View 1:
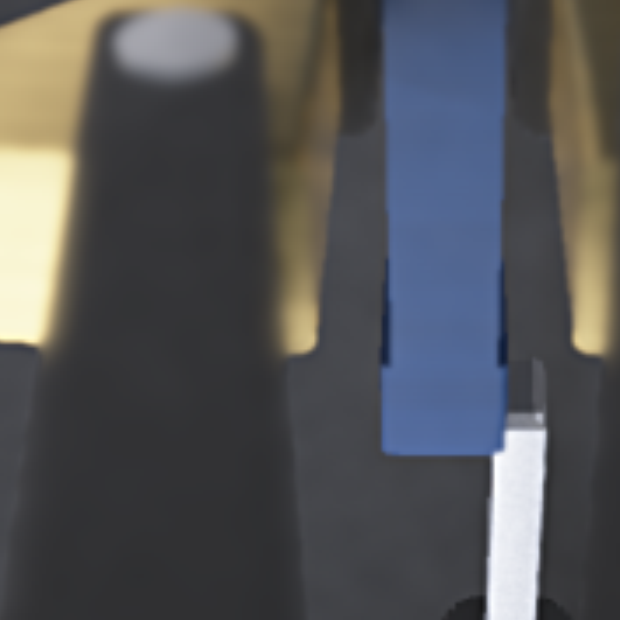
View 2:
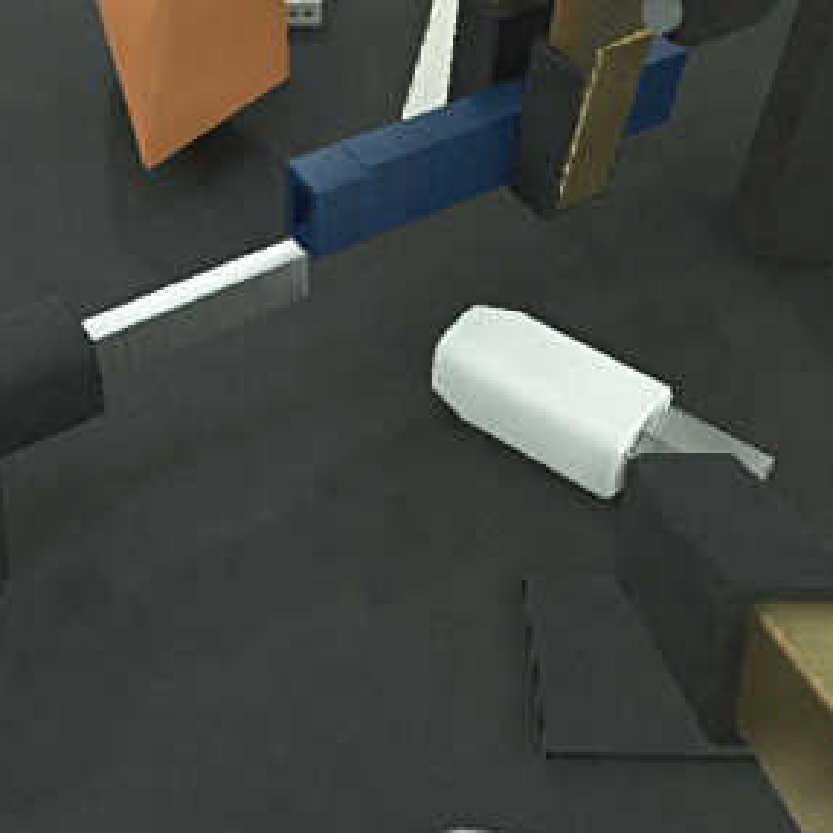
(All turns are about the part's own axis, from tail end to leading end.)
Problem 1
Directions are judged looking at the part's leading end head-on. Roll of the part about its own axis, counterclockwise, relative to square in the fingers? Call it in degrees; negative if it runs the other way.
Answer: 0
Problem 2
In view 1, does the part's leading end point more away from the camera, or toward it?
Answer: Away
